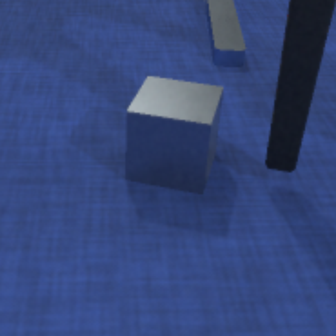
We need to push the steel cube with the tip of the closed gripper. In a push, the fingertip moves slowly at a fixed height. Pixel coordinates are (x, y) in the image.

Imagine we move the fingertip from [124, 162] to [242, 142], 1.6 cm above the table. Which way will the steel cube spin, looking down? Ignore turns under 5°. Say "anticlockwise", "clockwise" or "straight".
anticlockwise
